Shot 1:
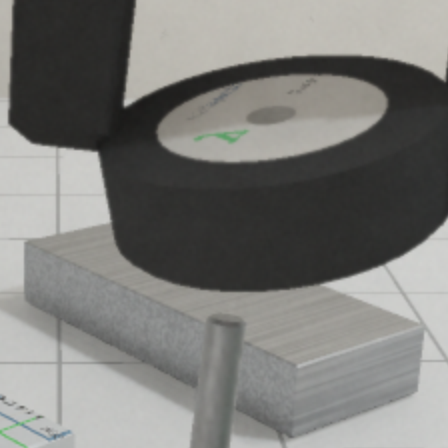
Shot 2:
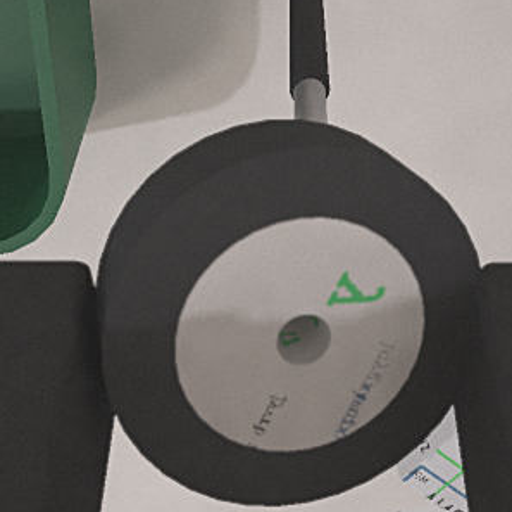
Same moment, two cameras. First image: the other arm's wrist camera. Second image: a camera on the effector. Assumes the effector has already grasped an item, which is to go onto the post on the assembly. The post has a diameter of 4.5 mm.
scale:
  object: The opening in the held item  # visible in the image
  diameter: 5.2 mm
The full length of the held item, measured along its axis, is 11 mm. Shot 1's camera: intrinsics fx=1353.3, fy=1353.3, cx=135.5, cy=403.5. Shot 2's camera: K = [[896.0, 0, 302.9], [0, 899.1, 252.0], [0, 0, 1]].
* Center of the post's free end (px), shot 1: (227, 317)
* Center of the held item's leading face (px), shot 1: (282, 215)
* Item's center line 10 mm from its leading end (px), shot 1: (271, 125)
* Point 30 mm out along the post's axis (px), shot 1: (265, 33)
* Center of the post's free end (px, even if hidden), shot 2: (315, 223)
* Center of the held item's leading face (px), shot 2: (274, 291)
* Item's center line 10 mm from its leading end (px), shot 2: (300, 334)
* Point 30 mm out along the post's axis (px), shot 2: (323, 427)
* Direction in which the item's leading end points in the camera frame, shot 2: [-0.27, -0.36, 0.89]
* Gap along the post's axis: 11.8 mm
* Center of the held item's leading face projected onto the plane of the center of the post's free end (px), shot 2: (275, 223)
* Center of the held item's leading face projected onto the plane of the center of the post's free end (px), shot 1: (267, 322)

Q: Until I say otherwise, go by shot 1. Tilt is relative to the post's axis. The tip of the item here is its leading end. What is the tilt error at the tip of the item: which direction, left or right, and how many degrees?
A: Right, 14.0°

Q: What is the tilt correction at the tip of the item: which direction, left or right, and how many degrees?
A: Left, 14.0°

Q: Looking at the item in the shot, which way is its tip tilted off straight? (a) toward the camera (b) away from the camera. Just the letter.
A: b

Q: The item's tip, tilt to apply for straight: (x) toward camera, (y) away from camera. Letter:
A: x
